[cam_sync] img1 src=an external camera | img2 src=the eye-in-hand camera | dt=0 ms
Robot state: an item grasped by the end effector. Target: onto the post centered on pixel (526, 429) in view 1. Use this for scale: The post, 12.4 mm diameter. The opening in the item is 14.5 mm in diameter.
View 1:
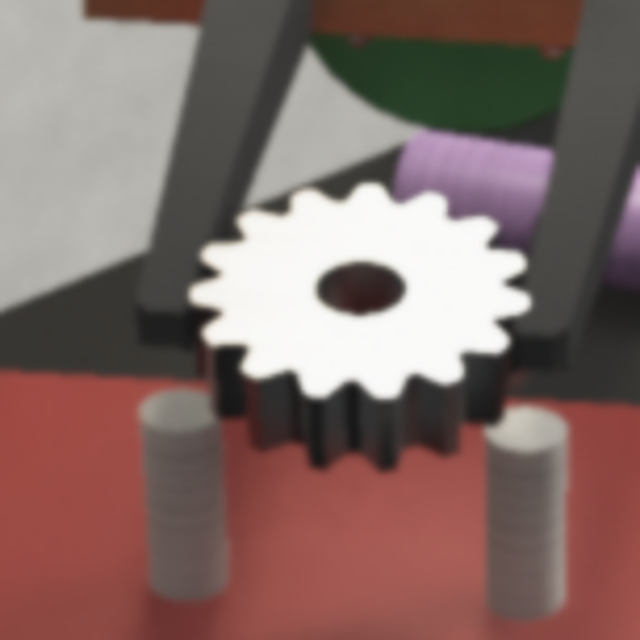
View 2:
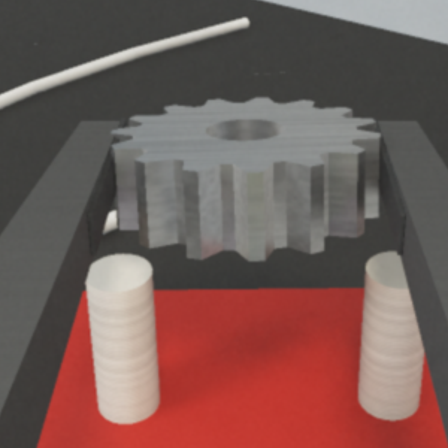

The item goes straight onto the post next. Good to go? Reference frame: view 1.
Not yet. Tilt the item's top 9° away from the camera, pivoting on its leading end. Shift the item 25 mm right and 1 mm away from the camera. Then push it straight on.

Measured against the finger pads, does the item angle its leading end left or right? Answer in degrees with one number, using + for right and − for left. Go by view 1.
-1
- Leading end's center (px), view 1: [362, 365]
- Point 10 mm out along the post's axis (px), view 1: [526, 372]
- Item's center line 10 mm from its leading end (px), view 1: [361, 313]
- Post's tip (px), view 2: [118, 272]
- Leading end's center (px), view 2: [247, 205]
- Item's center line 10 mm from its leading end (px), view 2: [245, 154]
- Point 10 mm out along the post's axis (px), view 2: [115, 226]
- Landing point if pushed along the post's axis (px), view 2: [247, 259]
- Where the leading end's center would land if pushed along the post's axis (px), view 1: [363, 433]

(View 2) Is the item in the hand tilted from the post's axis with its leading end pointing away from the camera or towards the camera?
Towards

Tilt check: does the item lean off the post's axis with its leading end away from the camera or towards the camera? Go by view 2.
Towards
